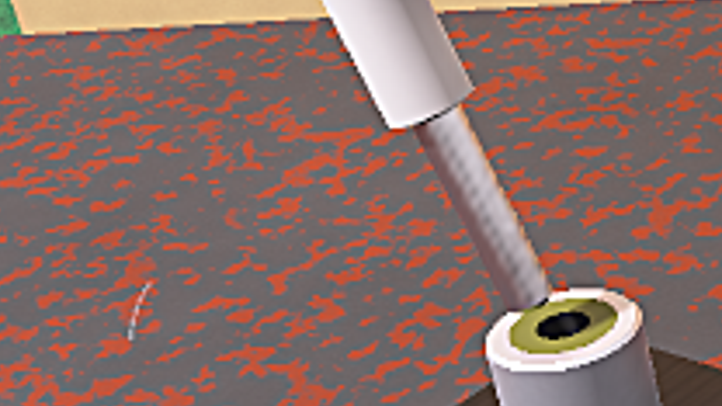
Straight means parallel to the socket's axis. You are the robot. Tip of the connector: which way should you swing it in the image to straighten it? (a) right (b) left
b
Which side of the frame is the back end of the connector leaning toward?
Left
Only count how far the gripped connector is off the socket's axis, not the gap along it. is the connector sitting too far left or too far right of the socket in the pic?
too far left
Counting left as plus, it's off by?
1.9 mm
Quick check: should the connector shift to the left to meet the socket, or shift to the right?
It should shift to the right.
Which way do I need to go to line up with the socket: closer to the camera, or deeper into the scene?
Deeper into the scene.
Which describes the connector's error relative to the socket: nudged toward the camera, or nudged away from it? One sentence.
It's nudged toward the camera.
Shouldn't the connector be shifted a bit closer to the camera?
No
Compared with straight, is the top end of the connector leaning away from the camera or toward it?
Away
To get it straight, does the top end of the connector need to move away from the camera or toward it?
Toward
